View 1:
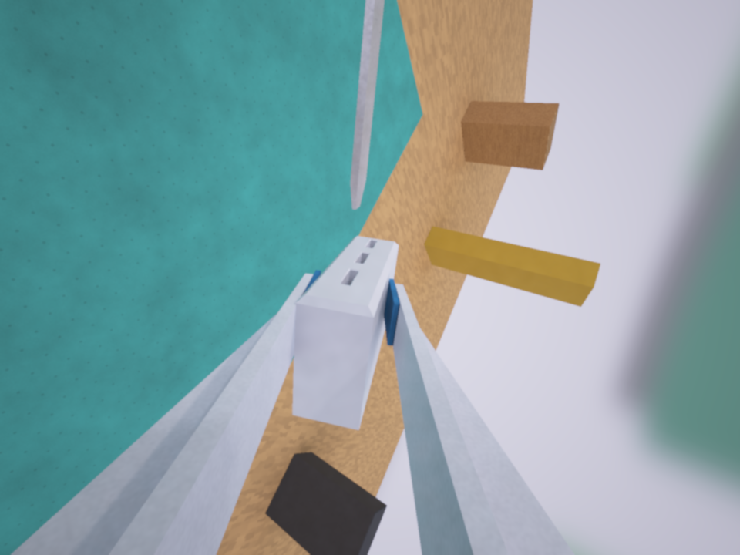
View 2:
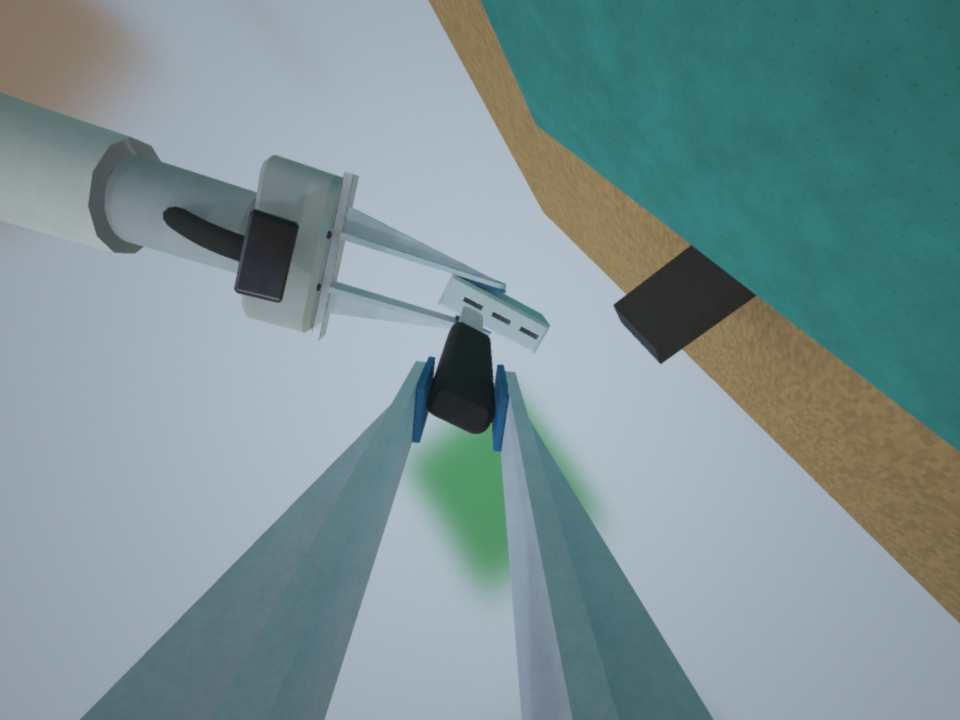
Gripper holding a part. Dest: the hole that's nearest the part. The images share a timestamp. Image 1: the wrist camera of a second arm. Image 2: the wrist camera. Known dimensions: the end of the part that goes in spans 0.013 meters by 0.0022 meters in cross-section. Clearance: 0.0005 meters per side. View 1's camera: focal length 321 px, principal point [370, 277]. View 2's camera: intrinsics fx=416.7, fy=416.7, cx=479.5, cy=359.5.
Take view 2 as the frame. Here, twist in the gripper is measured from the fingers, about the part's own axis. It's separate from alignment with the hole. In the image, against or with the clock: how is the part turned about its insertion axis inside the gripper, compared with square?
with the clock
